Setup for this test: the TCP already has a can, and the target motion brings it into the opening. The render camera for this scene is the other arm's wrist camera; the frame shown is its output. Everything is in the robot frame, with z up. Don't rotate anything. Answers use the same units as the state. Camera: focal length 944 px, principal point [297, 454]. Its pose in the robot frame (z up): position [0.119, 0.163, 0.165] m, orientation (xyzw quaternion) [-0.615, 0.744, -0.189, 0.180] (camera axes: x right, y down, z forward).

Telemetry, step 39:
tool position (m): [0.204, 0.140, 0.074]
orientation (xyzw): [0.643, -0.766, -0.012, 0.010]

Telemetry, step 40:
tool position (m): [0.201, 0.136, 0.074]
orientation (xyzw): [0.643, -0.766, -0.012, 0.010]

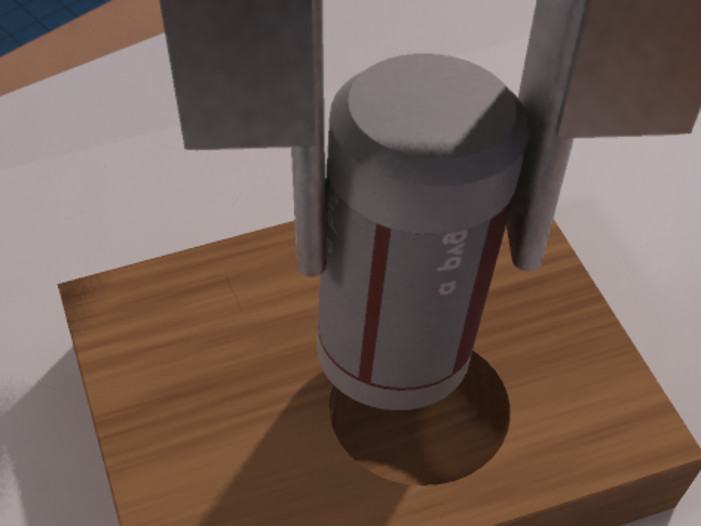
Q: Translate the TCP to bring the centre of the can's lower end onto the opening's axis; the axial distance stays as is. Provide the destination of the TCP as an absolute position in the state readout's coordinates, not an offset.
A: [0.195, 0.133, 0.074]
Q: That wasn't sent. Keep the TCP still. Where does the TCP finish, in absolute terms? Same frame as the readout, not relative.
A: [0.201, 0.136, 0.074]
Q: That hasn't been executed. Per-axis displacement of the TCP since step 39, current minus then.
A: [-0.003, -0.004, 0.000]
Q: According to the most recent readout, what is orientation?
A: [0.643, -0.766, -0.012, 0.010]
